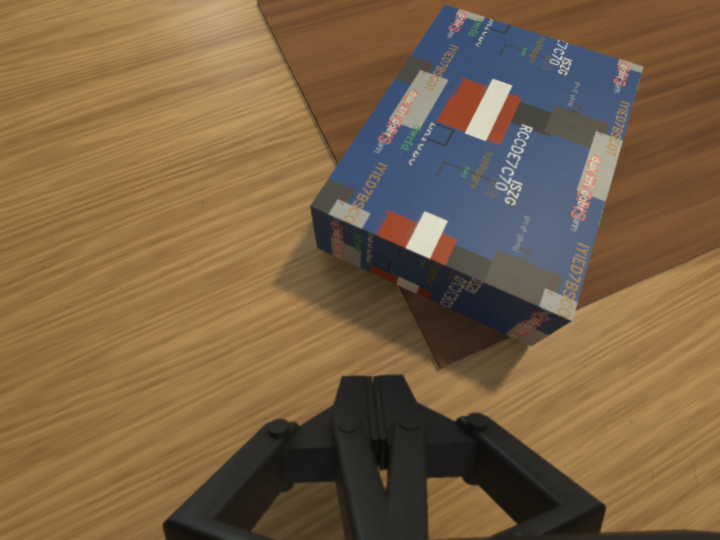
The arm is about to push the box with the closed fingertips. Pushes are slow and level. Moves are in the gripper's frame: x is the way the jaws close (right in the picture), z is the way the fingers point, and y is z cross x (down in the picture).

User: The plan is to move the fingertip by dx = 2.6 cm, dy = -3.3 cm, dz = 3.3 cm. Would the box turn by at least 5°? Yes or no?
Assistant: No
